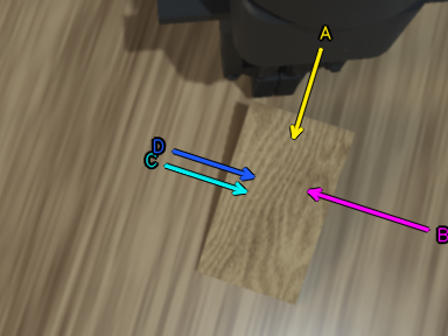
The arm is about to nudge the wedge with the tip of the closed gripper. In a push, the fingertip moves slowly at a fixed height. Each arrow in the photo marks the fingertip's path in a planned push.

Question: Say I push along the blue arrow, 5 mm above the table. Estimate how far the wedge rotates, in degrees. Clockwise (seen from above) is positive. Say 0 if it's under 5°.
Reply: 0
